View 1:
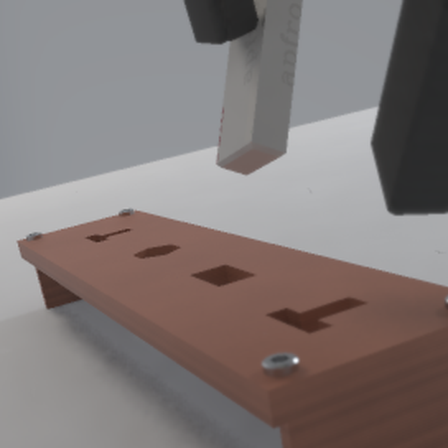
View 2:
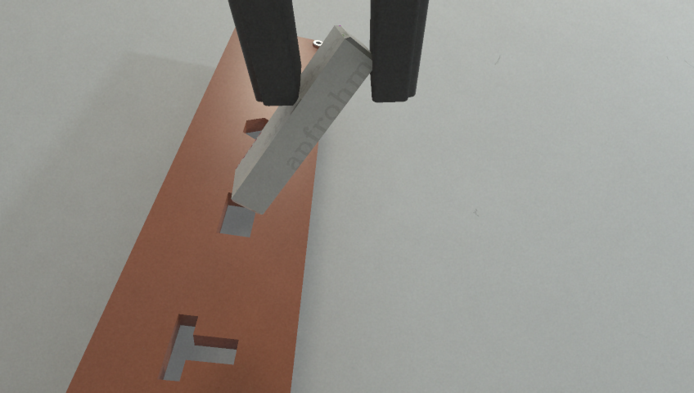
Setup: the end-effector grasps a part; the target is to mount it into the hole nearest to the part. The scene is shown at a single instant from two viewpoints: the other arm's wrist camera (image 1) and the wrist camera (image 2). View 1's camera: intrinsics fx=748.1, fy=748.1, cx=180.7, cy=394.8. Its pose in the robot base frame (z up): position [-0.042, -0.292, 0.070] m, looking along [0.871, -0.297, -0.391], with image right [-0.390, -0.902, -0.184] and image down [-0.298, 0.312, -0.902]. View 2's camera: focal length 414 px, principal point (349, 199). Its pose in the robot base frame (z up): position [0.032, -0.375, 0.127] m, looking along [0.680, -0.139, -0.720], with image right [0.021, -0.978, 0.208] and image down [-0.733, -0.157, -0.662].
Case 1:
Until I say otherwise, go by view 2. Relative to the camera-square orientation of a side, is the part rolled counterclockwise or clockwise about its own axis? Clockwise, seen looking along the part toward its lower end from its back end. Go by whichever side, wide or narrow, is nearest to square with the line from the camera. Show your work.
Across its lower end, its midline runs from (234, 187) to (258, 199)
Square to the camera, that would run from (235, 185) to (257, 200)
So it's rolled about 15° counterclockwise
So: counterclockwise
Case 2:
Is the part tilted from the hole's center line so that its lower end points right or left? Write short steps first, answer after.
Lower end at (246, 193)
30 mm back along its center line: (319, 93)
If it were straight, that would be at (251, 86)
The difference has a component of 71.5 px right
At about 4.96 px/mm, that's 71.5 / 4.96 = 14.4 mm
Its back end leans asin(14.4 / 30) = 29° that way, so its lower end points left
So: left
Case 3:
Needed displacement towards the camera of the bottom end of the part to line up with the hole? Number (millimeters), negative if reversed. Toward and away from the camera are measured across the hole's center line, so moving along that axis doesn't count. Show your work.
View 2: lower end at (246, 193), hole at (238, 214)
View 1: lower end at (249, 162), hole at (222, 275)
Let g be the gap along the axis, d the offset away from view 2's camera, and s the offset to the right in view 2
s ≈ 1.9 mm
In view 2 it looks 5.0 mm out along the axis: 0.64 g + 0.77 d - 0.01 s = 5.0
In view 1 it looks 21.4 mm out along the axis: 0.97 g + 0.21 d + 0.14 s = 21.4
Solving: g = 24.8 mm, d = -14.1 mm
So: -14.1
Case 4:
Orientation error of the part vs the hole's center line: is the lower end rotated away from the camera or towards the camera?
towards
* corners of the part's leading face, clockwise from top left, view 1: (221, 167), (252, 148), (279, 157), (246, 175)
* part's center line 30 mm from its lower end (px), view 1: (265, 22)
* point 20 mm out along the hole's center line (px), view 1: (207, 187)
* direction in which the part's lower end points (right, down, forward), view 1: [-0.11, 0.99, -0.07]
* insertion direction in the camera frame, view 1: [0.18, 0.90, 0.39]
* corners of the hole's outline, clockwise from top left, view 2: (228, 192), (259, 197), (249, 237), (215, 232)
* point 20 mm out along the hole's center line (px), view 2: (239, 166)
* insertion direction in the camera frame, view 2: [-0.21, 0.66, 0.72]
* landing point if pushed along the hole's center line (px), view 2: (244, 251)
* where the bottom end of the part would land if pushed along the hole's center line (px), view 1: (266, 279)
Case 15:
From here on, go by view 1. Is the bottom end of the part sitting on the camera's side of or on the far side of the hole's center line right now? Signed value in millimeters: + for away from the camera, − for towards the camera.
-10.3
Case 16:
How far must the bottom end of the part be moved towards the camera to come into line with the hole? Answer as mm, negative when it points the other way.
-10.3
